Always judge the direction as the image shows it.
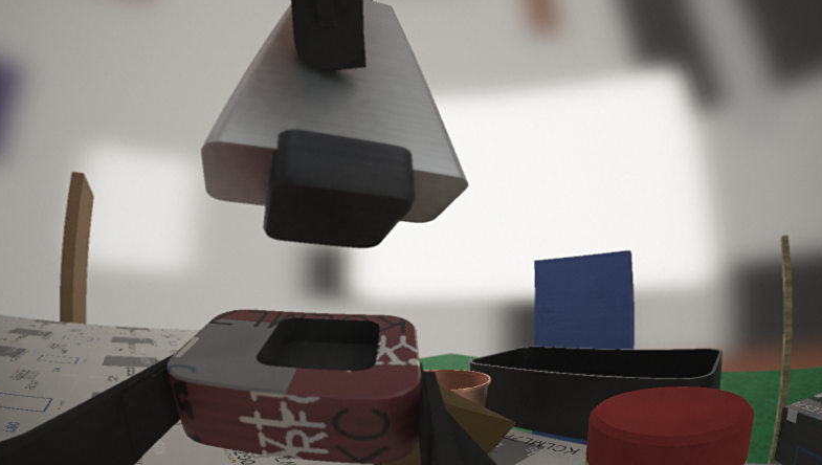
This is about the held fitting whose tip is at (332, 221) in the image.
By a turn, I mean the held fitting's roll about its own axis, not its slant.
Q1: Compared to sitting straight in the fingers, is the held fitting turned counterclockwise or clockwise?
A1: Clockwise
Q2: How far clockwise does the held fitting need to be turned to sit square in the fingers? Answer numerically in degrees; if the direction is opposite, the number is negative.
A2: -22
